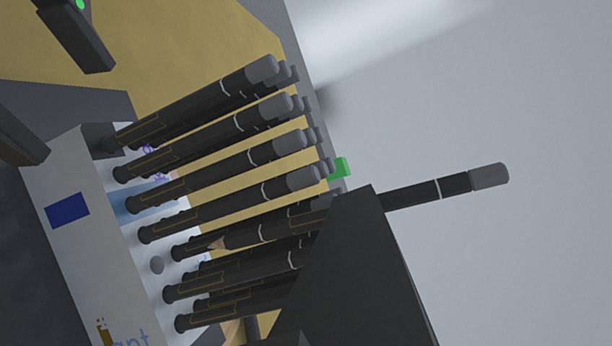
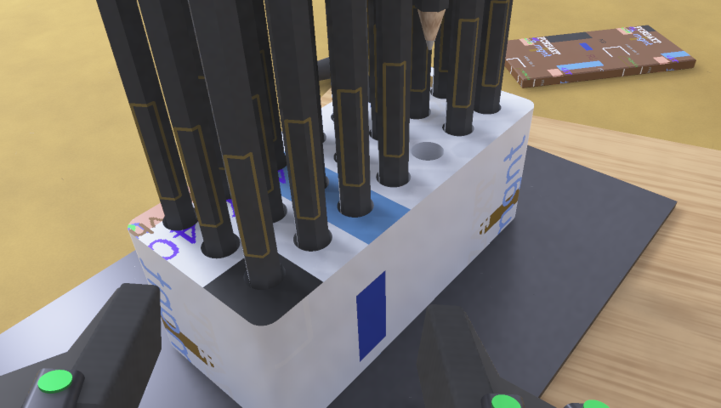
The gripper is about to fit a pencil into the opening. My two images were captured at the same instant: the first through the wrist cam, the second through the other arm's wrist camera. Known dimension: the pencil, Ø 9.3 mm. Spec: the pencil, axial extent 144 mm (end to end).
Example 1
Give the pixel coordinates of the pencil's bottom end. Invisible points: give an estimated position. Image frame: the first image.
(208, 247)

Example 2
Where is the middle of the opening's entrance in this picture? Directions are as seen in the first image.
(157, 265)

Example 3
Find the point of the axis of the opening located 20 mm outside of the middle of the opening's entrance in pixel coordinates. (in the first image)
(185, 256)

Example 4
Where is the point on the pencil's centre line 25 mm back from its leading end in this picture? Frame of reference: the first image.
(250, 236)

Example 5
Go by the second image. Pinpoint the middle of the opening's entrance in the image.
(427, 150)

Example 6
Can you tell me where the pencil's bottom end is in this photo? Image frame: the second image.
(429, 49)

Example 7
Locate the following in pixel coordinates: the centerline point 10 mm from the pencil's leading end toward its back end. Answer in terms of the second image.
(431, 14)

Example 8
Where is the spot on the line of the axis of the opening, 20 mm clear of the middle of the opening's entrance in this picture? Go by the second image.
(429, 96)

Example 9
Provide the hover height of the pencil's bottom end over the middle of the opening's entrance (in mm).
35.5

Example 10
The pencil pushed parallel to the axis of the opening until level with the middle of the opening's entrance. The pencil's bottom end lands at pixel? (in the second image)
(425, 151)

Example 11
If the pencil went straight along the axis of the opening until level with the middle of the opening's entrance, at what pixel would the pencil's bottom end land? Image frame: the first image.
(156, 263)

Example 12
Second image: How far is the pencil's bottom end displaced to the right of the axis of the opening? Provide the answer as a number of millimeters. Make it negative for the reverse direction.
-0.7

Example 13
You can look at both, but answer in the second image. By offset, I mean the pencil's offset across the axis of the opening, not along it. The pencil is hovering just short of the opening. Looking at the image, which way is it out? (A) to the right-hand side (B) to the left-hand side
B

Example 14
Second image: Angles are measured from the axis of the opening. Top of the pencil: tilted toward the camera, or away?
Away

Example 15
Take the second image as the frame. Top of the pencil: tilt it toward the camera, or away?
Toward

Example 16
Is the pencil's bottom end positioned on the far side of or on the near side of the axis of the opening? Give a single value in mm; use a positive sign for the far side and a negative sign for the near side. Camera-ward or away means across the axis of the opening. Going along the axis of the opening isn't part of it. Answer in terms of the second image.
-0.5

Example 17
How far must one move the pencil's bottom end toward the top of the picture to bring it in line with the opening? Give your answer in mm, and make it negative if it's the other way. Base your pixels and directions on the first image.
-0.8
